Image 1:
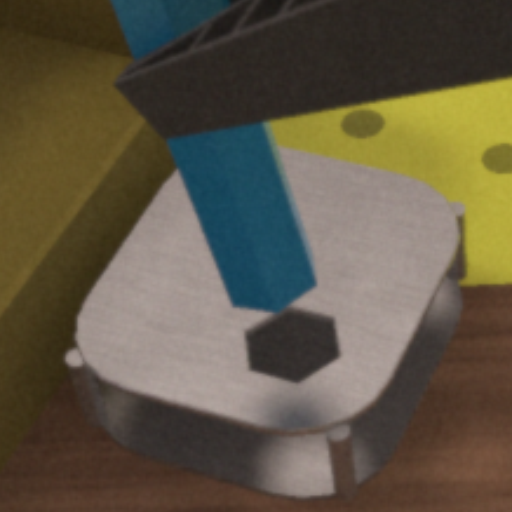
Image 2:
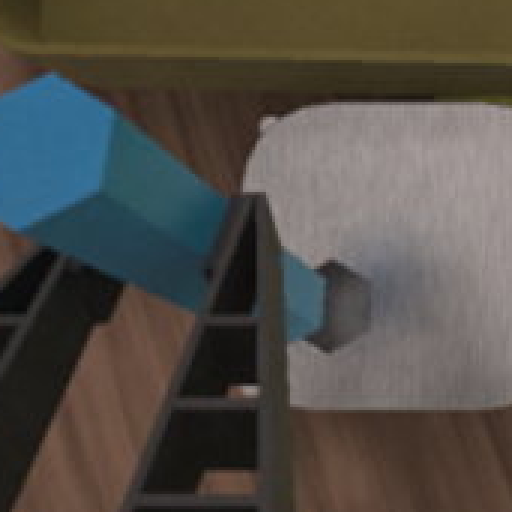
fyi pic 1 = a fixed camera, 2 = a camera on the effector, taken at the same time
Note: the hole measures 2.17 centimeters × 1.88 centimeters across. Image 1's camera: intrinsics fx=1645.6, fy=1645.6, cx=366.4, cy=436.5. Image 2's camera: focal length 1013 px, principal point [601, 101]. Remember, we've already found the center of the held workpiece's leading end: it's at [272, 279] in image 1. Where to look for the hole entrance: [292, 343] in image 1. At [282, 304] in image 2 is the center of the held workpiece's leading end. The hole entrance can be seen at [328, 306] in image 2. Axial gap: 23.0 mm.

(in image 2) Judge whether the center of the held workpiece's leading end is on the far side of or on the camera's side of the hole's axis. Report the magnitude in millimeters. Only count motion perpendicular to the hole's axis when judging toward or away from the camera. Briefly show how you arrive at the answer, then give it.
Image 2: leading end at [282, 304], hole at [328, 306]
Image 1: leading end at [272, 279], hole at [292, 343]
Let g be the gap along the axis, d the offset away from image 2's camera, and s the offset downward in image 2
s ≈ 0.4 mm
In image 2 it looks 9.4 mm out along the axis: 0.26 g + 0.97 d = 9.4
In image 1 it looks 13.0 mm out along the axis: 0.67 g - 0.6 d - 0.44 s = 13.0
Solving: g = 22.9 mm, d = 3.6 mm
=> far side, 3.6 mm

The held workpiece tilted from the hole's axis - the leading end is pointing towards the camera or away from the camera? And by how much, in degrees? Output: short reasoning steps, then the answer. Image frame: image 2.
Leading end at [282, 304]
50 mm back along its center line: [189, 246]
If it were straight, that would be at [186, 295]
The difference has a component of 6.3 px away from the camera
At about 6.16 px/mm, that's 6.3 / 6.16 = 1.0 mm
Its back end leans asin(1.0 / 50) = 1° that way, so its leading end points towards the camera
=> towards, 1 deg

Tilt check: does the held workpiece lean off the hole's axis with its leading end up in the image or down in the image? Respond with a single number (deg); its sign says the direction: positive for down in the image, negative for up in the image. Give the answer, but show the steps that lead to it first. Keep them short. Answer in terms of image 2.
Leading end at [282, 304]
50 mm back along its center line: [189, 246]
If it were straight, that would be at [186, 295]
The difference has a component of 49.5 px up in the image
At about 6.35 px/mm, that's 49.5 / 6.35 = 7.8 mm
Its back end leans asin(7.8 / 50) = 9° that way, so its leading end points down in the image
=> 9

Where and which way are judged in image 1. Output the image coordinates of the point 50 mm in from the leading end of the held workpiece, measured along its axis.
[198, 74]

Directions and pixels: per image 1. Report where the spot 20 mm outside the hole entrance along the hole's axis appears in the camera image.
[281, 277]

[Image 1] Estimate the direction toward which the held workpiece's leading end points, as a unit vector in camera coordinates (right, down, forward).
[0.22, 0.64, 0.73]

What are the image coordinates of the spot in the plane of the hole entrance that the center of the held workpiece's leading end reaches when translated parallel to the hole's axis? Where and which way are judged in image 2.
[312, 306]

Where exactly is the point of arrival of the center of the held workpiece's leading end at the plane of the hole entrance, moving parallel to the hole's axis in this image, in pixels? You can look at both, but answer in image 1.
[285, 355]

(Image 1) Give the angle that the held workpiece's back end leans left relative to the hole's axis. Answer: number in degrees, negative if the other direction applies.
8

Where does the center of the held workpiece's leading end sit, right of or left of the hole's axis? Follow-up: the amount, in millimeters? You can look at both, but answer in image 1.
left, 1.8 mm

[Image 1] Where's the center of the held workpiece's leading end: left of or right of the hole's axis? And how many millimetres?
left, 1.8 mm
